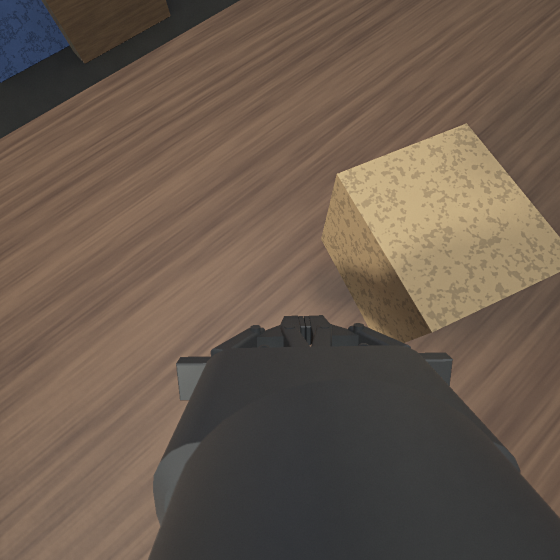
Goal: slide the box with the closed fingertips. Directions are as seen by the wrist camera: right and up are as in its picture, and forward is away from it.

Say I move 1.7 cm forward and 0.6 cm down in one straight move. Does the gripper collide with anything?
No
